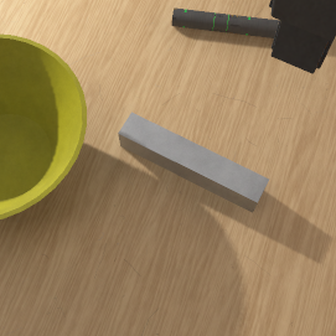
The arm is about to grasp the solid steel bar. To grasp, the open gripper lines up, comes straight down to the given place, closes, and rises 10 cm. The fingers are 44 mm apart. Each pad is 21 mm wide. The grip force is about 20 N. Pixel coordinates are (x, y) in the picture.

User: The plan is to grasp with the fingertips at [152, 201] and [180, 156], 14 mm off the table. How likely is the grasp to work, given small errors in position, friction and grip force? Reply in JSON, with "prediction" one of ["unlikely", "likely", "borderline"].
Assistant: {"prediction": "unlikely"}
